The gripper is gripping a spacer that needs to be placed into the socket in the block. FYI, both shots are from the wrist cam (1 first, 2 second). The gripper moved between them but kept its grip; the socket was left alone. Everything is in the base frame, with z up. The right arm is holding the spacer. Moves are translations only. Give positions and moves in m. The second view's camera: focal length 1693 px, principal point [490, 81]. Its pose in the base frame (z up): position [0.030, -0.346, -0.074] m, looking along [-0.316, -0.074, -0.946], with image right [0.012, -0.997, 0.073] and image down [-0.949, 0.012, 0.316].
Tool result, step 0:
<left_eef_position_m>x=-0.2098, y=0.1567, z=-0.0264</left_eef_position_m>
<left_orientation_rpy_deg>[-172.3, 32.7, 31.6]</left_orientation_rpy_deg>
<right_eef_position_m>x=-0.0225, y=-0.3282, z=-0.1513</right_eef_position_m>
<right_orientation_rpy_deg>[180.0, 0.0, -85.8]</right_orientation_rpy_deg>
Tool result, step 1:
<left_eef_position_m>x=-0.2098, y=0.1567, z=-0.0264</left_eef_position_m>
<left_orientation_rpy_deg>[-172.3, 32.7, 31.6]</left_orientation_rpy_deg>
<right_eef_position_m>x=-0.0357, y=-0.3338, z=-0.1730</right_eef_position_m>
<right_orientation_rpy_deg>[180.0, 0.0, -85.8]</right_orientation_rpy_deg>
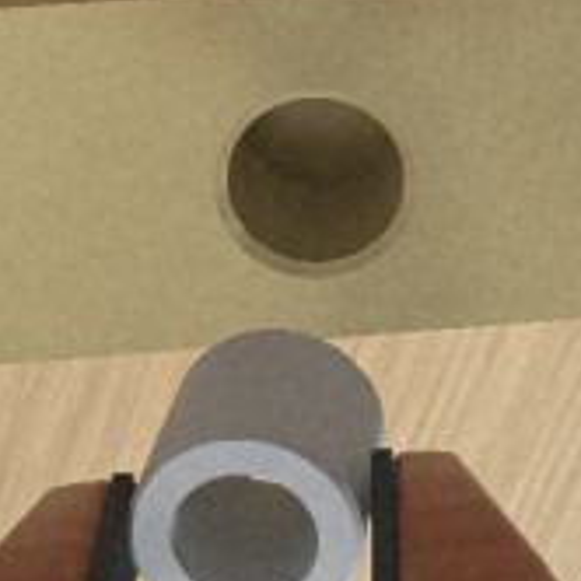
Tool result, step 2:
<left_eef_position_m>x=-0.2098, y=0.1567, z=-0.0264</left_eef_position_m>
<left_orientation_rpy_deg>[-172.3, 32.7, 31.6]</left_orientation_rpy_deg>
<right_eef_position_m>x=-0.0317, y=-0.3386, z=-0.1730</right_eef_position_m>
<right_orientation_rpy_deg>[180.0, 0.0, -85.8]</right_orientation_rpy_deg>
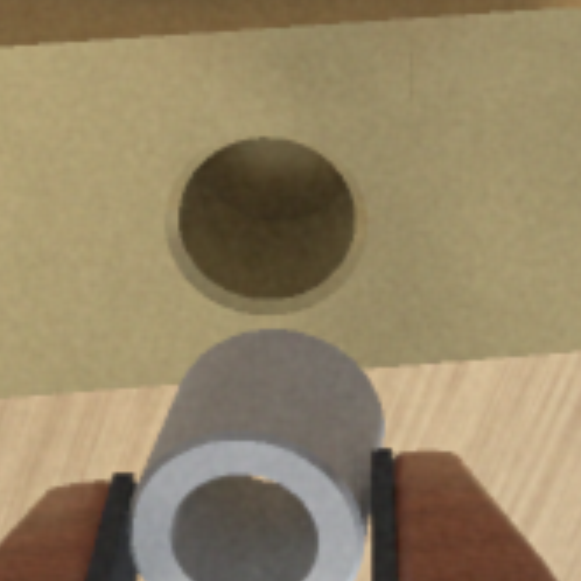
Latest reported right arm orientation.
[180.0, 0.0, -85.8]
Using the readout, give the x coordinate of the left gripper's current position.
-0.2098
